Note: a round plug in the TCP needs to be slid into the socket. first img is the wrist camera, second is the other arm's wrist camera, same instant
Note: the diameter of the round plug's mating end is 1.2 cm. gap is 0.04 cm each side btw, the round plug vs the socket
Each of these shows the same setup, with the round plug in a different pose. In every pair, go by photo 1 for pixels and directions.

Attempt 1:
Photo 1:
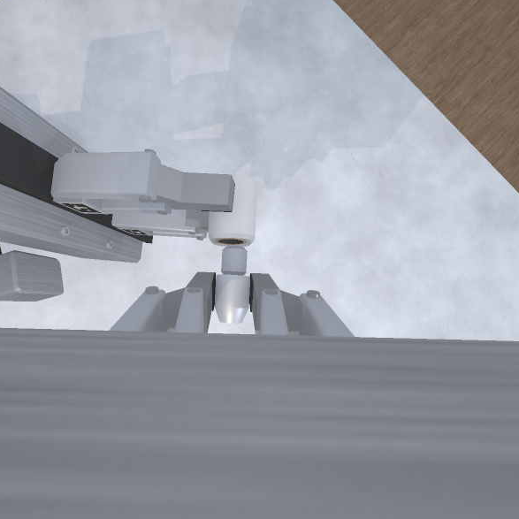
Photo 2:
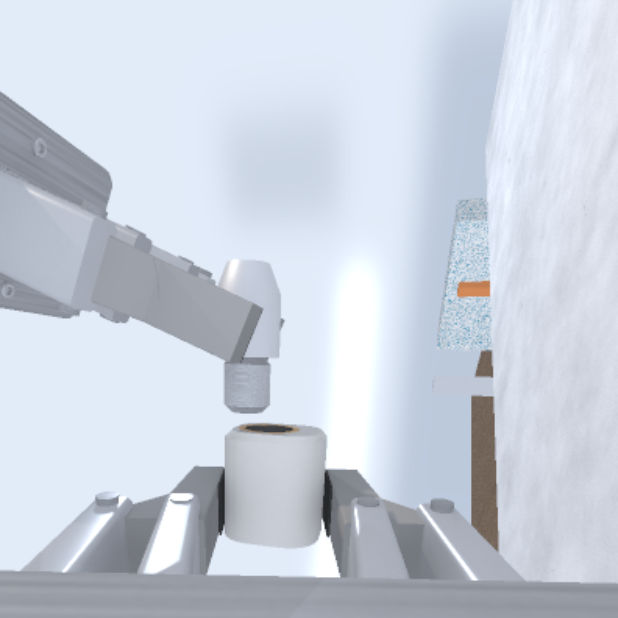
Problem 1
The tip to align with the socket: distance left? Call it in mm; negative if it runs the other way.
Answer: +2.1
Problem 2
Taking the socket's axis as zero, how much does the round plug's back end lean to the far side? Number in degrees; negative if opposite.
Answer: 0
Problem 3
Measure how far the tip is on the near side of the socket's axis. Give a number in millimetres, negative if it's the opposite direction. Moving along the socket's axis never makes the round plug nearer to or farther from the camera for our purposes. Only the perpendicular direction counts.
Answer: +6.8
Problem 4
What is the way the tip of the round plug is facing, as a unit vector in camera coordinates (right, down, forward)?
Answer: [0.06, -1.00, 0.03]

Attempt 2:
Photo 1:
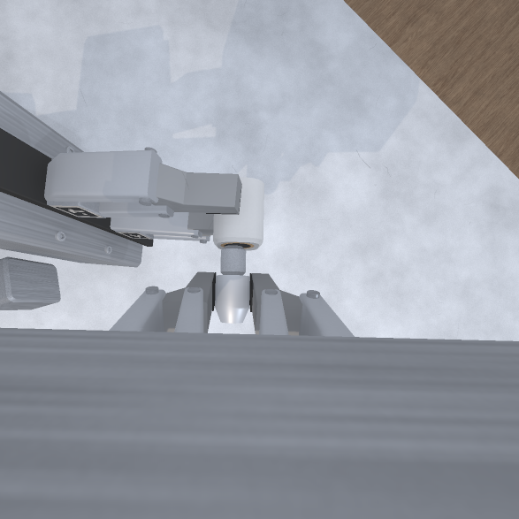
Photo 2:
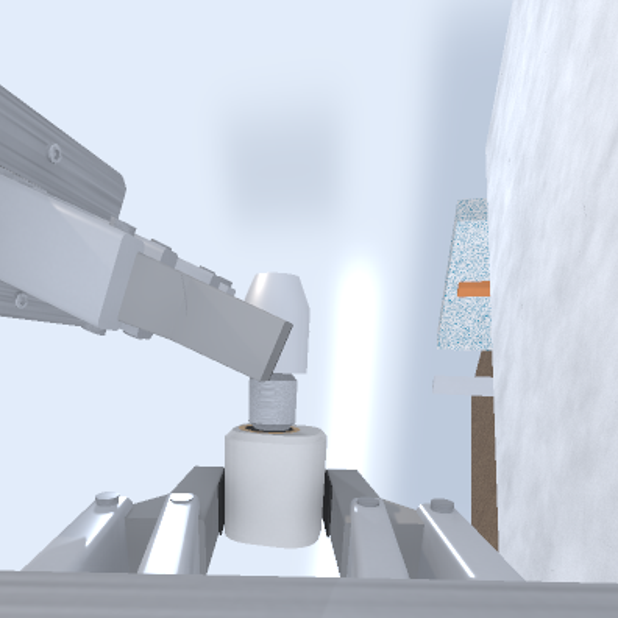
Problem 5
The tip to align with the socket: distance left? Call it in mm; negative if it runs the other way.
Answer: -1.8
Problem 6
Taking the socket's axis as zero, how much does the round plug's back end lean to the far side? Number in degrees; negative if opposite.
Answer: 0
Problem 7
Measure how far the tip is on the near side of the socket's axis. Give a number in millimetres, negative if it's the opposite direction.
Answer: -1.0
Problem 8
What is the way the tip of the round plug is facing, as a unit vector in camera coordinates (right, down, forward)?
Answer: [0.02, -1.00, 0.02]

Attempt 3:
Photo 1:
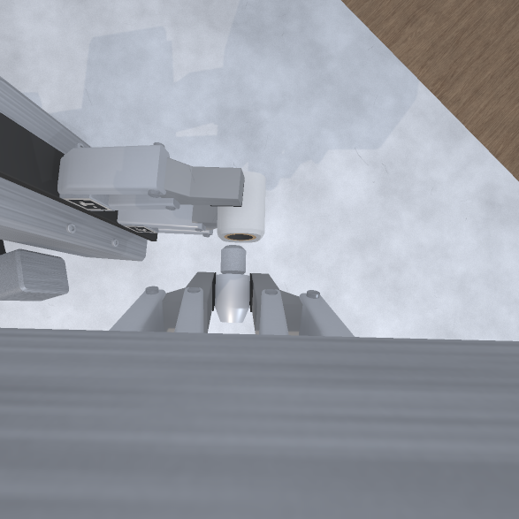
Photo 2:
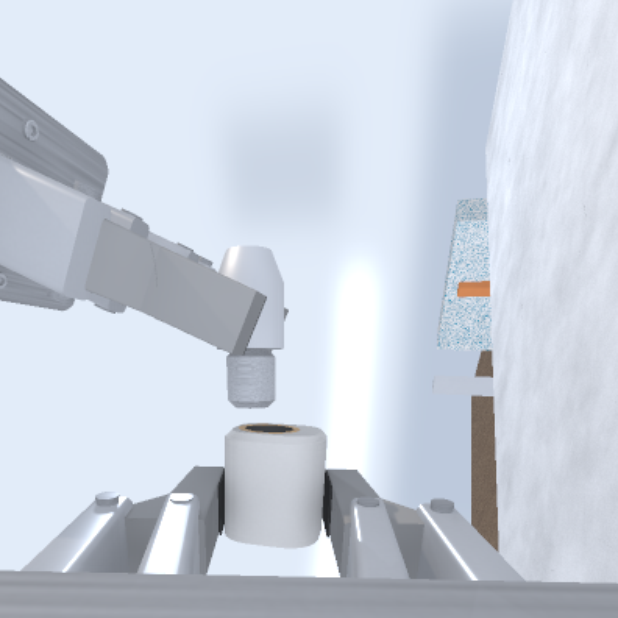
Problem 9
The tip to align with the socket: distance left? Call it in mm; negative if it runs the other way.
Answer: -3.0
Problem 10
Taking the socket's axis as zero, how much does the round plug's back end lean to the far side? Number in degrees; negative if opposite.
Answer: -2
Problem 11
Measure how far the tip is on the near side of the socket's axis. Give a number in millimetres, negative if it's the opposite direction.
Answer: +4.1
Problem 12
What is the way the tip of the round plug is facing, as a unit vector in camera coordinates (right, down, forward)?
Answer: [0.03, -1.00, 0.07]

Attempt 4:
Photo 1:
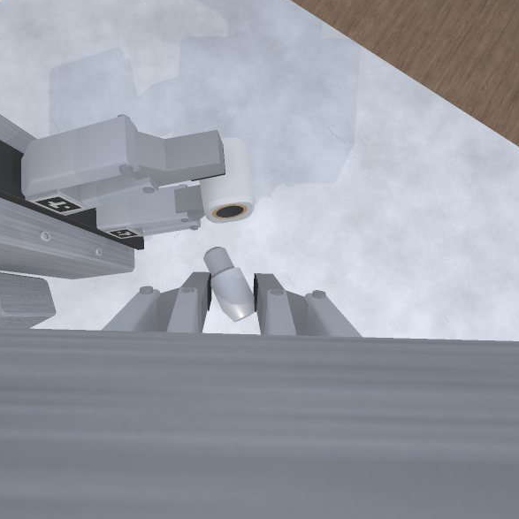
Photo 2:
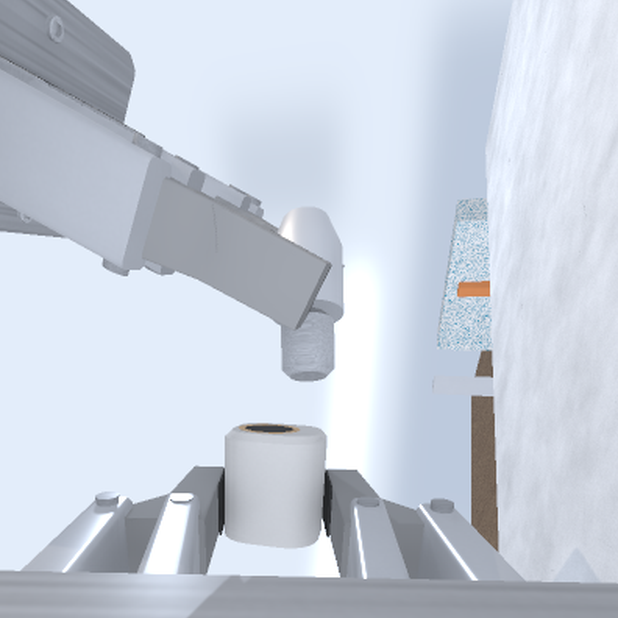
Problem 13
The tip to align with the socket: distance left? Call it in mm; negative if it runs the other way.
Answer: -10.7
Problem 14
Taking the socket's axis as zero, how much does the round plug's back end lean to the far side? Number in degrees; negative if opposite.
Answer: -7
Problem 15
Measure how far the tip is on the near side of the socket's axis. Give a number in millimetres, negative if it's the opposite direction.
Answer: -11.0
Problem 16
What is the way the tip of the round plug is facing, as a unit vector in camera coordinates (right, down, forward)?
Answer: [-0.43, -0.88, 0.20]

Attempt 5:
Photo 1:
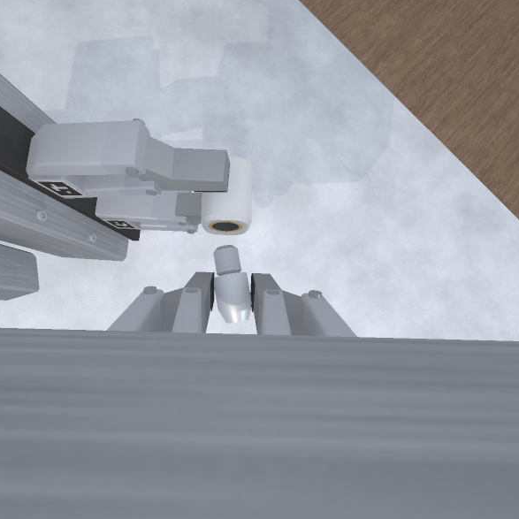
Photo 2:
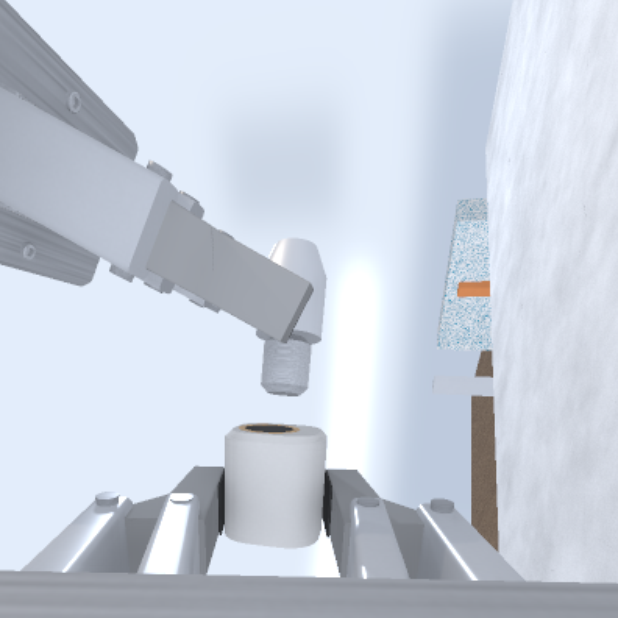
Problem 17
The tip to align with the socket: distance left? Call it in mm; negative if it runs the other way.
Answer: -0.1
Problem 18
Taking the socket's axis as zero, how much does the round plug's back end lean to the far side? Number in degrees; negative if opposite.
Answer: +1
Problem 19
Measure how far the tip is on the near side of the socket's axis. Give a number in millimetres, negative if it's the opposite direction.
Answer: -3.4
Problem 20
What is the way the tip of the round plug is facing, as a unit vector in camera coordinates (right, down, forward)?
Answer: [-0.17, -0.98, 0.07]
